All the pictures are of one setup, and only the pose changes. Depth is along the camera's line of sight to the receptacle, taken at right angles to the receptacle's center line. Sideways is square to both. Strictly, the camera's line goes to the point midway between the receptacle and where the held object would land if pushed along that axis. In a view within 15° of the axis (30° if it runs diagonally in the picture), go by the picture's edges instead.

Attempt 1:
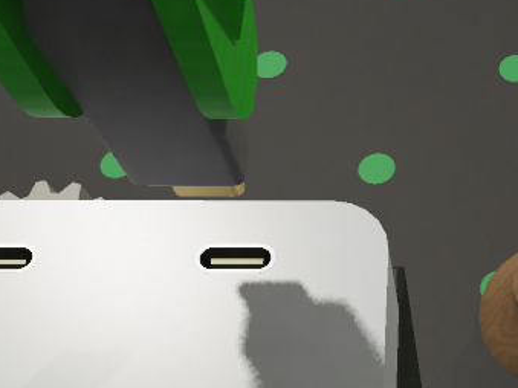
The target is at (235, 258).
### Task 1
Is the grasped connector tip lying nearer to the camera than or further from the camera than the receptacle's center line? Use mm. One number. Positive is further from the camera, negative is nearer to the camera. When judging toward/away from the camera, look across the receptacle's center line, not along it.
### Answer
2.9
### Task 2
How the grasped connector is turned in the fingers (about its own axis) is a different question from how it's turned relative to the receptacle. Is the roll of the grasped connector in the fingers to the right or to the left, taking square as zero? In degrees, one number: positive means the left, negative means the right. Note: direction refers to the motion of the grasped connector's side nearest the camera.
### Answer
0
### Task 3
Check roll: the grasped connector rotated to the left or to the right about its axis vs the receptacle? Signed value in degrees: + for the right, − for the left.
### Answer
0
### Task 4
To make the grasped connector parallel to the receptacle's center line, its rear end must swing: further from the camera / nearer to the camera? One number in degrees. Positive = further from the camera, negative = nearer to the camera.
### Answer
5
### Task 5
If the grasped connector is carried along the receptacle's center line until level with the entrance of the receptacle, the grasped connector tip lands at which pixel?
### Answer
(233, 239)

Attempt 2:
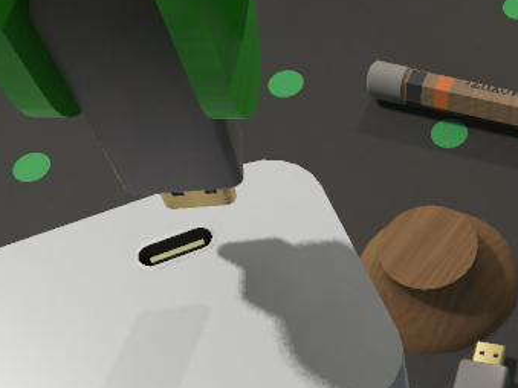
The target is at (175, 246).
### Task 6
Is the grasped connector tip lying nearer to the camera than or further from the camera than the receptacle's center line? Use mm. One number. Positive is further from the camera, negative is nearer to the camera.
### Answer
0.1
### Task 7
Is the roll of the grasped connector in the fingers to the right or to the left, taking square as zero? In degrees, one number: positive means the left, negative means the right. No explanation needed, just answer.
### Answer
-7
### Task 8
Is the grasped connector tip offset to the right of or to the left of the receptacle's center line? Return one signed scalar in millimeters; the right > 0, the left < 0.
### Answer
5.0
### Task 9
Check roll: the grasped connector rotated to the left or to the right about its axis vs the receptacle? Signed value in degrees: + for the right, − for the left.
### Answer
-19
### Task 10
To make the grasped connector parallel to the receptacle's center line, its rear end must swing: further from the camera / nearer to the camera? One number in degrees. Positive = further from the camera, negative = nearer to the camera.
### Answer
5
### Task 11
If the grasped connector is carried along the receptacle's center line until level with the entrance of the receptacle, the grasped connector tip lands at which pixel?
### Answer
(214, 231)

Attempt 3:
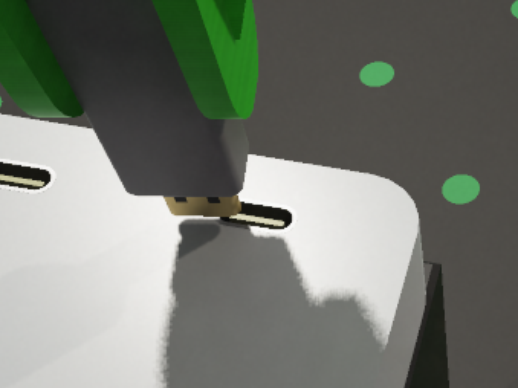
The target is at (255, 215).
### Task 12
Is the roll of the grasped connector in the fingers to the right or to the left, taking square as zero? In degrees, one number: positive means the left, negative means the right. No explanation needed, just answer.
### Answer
0
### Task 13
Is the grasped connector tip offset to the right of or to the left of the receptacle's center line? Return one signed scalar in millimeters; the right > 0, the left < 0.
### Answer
-5.0
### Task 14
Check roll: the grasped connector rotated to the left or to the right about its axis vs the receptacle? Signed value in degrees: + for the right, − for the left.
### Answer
11
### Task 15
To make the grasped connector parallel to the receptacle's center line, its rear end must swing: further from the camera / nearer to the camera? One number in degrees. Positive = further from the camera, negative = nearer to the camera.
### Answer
0
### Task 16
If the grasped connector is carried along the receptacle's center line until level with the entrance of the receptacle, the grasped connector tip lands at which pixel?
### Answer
(209, 217)

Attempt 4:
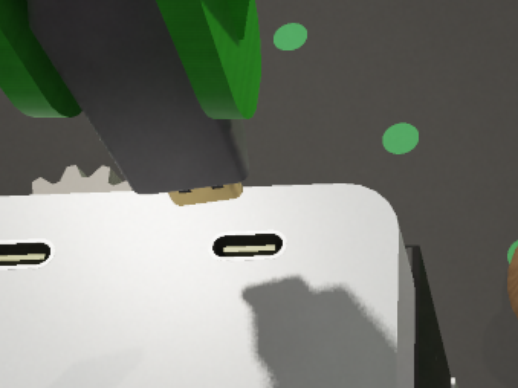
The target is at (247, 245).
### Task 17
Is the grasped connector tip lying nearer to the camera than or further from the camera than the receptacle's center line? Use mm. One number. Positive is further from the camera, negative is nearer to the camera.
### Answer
1.5
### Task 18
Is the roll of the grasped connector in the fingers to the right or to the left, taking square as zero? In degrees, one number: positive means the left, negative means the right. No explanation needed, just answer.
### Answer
-10
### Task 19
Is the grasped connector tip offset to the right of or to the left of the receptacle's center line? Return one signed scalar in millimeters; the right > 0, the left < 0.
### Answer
-1.0
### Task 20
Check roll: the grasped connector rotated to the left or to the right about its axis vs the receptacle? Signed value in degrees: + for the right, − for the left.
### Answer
9
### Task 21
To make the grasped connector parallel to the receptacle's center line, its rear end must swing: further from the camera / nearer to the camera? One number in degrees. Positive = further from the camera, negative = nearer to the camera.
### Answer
2
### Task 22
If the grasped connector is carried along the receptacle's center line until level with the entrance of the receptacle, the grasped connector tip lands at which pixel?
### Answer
(235, 240)

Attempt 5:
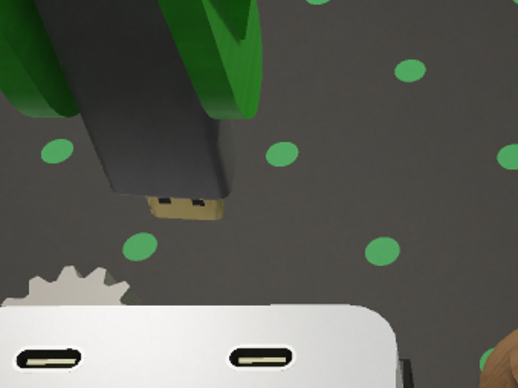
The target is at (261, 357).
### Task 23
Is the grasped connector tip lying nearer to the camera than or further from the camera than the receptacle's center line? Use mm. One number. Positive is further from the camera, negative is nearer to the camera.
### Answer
3.6
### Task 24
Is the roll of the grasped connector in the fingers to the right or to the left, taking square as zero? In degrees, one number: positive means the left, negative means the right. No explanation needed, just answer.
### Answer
0
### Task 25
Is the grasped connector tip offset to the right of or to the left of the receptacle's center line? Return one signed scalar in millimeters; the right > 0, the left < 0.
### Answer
-0.9
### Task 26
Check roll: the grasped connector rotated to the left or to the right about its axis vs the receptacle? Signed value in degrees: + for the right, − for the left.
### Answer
0
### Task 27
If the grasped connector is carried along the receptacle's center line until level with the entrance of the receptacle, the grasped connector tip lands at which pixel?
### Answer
(246, 340)

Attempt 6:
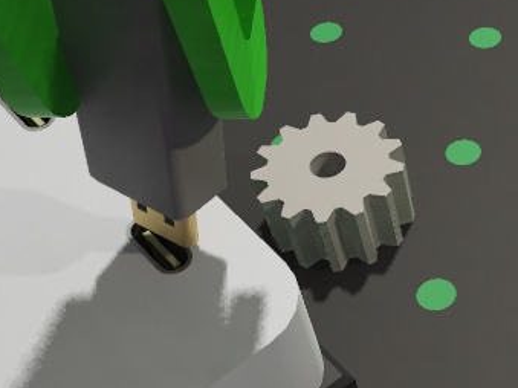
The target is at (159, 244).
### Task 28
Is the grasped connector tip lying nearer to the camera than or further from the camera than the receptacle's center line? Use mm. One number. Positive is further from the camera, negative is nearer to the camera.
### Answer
0.5
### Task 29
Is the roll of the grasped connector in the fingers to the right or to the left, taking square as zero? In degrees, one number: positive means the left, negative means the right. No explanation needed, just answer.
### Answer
28
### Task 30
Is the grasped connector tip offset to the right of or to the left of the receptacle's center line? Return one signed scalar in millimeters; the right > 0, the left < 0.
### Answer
1.4
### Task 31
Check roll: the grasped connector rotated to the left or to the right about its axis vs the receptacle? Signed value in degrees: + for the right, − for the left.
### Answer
19
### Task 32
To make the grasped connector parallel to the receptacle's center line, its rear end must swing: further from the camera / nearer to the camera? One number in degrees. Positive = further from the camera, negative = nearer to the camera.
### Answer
-3
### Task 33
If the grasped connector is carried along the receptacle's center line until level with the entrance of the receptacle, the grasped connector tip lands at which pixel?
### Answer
(169, 236)

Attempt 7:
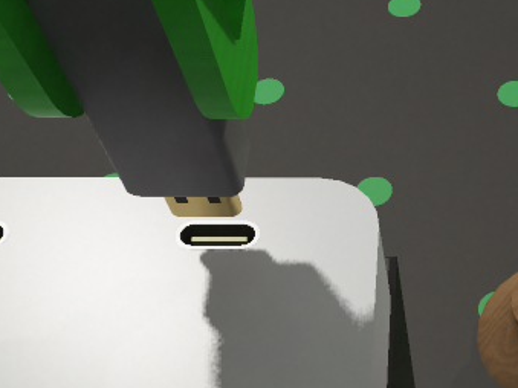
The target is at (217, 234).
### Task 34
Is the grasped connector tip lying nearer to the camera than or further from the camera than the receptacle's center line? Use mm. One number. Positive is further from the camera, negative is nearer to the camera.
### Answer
0.0
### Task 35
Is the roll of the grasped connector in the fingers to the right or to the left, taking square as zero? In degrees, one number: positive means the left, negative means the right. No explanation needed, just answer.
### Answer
0
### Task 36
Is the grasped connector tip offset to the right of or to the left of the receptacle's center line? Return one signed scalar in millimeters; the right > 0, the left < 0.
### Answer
0.0
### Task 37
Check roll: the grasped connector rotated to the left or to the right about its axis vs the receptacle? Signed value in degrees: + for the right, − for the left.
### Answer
0
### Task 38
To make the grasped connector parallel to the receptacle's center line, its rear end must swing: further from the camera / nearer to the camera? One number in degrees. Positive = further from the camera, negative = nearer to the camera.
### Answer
0
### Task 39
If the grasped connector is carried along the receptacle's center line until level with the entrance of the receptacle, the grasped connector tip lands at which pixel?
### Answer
(217, 234)

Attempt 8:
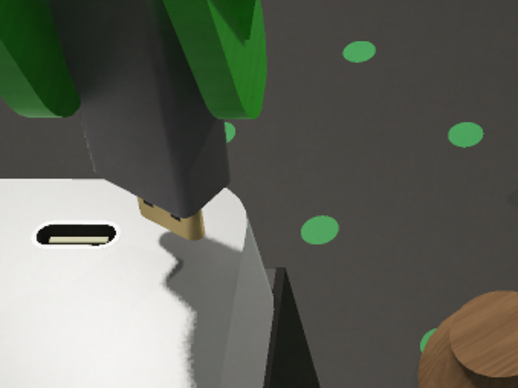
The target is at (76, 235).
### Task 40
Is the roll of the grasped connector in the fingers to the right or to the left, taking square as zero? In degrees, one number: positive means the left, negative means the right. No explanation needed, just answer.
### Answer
28
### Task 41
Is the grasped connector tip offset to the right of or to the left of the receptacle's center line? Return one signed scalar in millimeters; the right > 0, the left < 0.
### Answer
10.1
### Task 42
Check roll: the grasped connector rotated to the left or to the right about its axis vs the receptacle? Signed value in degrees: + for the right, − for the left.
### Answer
-28
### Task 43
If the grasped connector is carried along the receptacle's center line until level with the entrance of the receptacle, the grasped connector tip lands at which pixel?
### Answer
(178, 236)
